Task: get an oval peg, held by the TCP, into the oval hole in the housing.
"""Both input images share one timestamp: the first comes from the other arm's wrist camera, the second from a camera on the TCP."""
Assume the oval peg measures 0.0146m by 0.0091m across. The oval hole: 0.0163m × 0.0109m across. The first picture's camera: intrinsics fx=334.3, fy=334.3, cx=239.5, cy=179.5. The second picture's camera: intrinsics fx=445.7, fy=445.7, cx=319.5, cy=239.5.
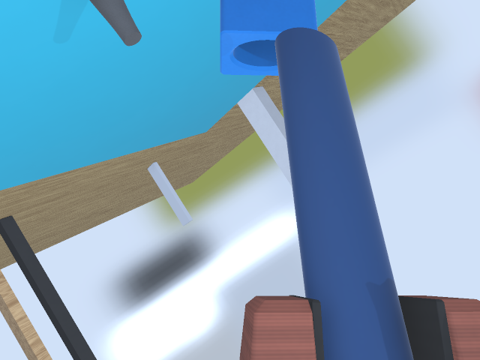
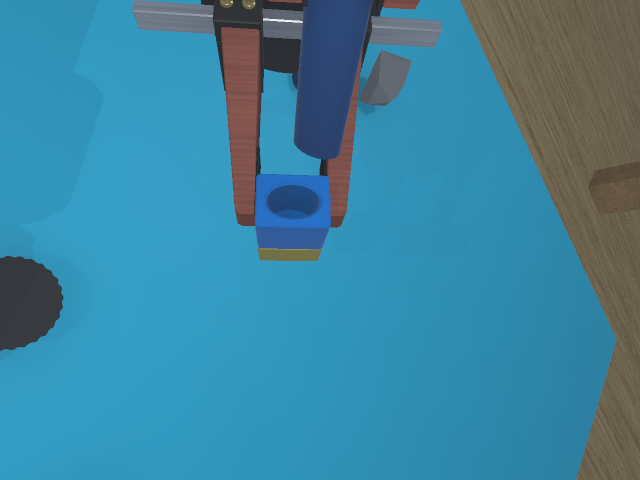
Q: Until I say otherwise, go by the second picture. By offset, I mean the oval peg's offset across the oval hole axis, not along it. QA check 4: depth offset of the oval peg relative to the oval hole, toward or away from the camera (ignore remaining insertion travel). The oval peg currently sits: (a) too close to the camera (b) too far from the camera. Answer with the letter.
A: b
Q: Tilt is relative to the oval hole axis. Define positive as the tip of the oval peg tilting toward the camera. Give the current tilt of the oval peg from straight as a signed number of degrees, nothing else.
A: 12
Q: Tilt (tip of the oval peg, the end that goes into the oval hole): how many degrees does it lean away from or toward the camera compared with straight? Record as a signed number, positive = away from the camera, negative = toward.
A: -12°
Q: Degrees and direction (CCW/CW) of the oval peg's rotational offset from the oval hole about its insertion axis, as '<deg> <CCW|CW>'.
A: 25 CW
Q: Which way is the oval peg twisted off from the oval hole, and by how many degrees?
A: Clockwise, 25°
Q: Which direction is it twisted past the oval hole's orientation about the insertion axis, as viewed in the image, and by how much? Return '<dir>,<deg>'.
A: clockwise,25
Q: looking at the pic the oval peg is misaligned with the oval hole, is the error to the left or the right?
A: to the right
